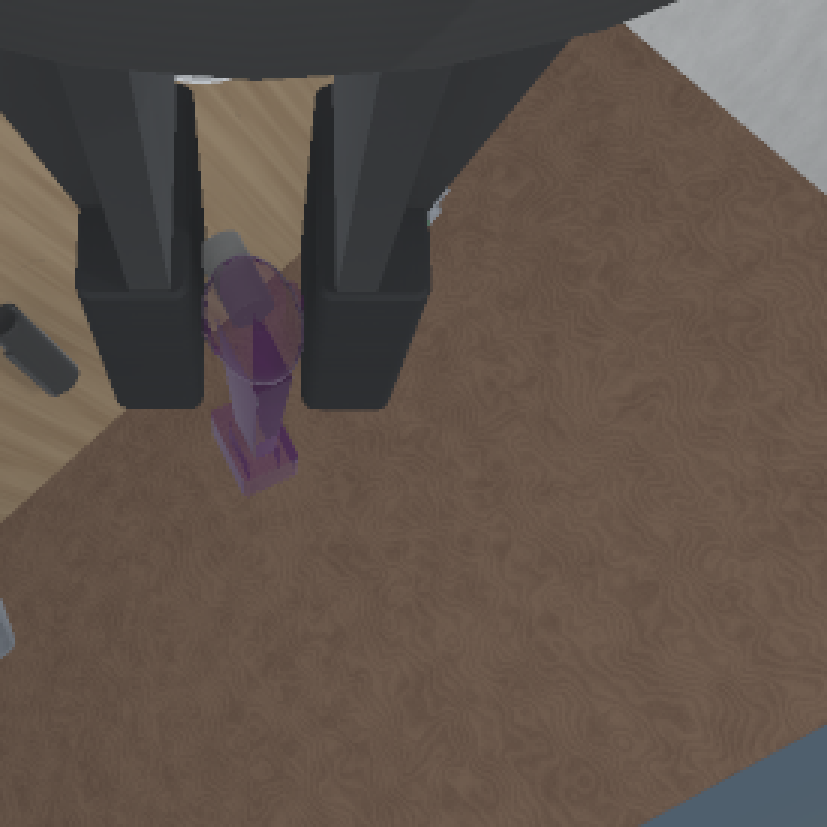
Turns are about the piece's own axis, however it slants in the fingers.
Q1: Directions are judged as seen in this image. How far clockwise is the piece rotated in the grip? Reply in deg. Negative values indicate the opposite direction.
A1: -26
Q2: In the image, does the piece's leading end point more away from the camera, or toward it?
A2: Away
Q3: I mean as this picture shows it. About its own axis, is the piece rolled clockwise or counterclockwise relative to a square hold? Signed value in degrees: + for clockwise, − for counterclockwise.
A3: -26
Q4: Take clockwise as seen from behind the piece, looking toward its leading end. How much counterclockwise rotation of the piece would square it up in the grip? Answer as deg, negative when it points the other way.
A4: -26
